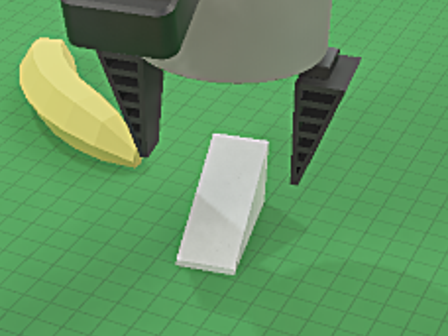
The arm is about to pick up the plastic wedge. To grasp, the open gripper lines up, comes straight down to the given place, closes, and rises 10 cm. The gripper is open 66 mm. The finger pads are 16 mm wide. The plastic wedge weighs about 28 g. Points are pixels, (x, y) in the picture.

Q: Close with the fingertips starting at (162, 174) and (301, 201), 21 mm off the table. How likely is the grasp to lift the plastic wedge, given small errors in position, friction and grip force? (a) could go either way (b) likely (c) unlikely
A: b
